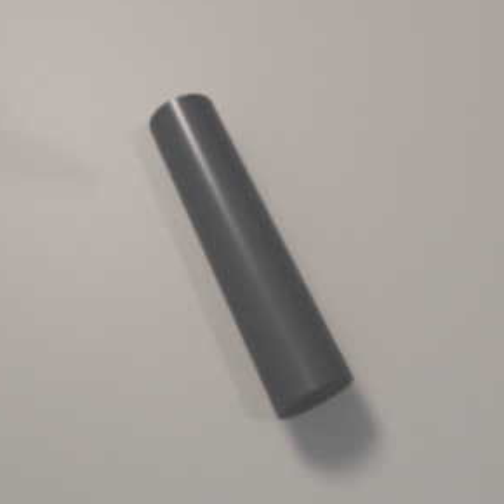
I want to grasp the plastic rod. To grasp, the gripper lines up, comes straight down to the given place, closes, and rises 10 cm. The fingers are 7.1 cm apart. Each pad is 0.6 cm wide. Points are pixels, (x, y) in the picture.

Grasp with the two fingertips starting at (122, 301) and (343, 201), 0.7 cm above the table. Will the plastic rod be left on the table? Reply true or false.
false
